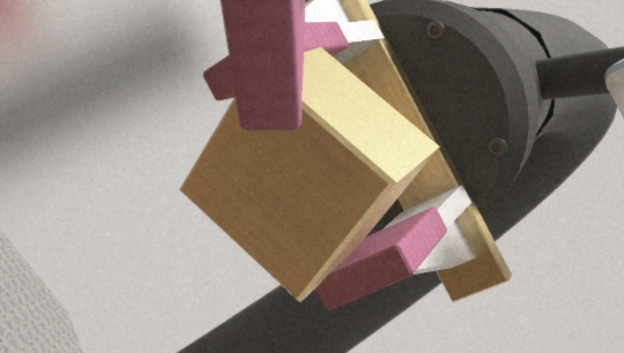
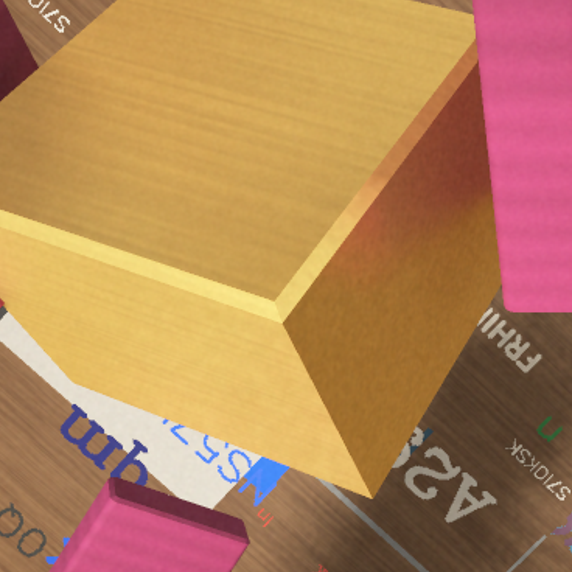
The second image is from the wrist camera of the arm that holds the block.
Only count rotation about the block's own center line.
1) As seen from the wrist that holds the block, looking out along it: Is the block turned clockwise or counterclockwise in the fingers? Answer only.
clockwise
